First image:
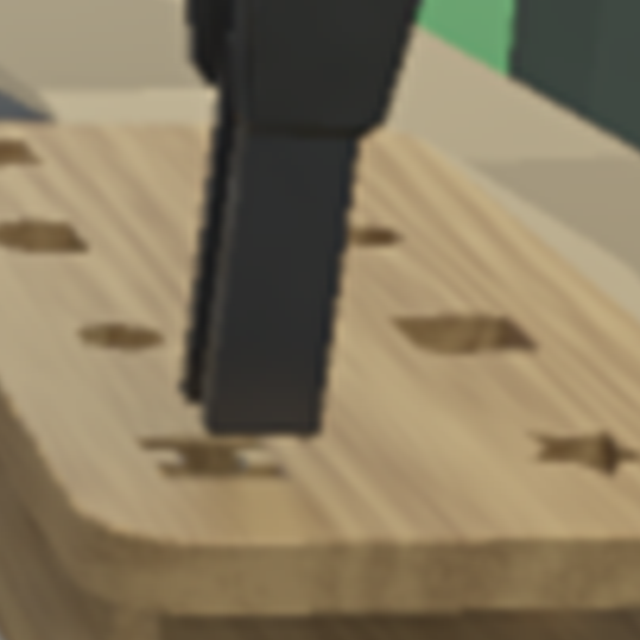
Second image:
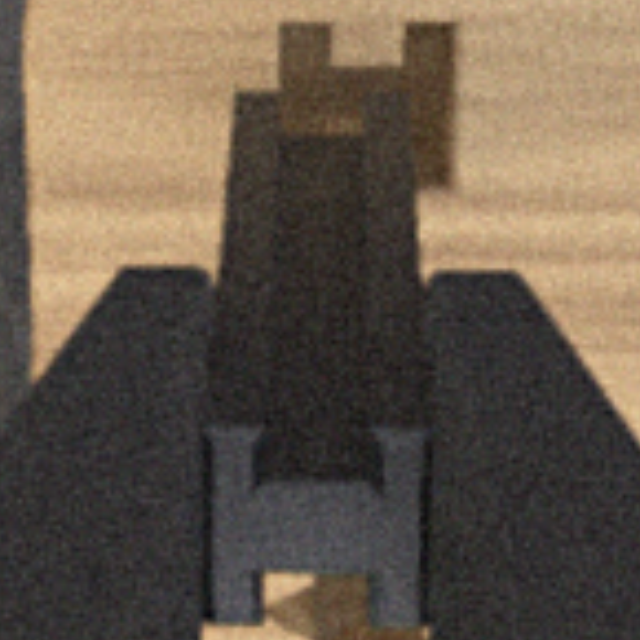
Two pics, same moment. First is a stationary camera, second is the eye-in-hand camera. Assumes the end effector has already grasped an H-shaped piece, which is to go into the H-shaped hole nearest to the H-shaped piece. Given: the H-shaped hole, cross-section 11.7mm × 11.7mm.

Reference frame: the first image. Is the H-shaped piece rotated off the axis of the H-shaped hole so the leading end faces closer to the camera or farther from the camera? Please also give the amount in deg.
Farther, 1°
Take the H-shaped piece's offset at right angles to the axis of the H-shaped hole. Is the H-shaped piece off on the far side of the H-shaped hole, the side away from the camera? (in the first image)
No
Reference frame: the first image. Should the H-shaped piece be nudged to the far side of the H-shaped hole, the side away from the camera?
Yes
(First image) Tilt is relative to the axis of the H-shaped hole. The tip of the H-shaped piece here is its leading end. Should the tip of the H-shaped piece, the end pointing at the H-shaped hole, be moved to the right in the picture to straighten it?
Yes
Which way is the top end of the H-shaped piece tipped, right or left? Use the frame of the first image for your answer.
It's tipped right.
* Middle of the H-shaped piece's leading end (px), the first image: [247, 418]
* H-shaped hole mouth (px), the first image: [211, 456]
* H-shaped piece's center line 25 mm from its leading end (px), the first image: [281, 168]
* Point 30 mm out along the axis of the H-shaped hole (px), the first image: [234, 155]
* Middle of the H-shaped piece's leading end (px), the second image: [320, 167]
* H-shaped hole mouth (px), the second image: [366, 108]
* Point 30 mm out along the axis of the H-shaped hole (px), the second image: [393, 279]
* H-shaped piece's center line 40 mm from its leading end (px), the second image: [317, 460]
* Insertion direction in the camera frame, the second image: [0.00, -0.36, 0.93]
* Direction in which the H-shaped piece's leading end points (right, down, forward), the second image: [0.04, -0.40, 0.92]
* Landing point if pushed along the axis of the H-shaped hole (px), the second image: [318, 142]
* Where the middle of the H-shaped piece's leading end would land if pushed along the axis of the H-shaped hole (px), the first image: [244, 467]
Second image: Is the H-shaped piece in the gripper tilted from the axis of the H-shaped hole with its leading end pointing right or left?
Right
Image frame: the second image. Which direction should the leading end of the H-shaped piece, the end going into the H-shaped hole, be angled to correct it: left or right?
left
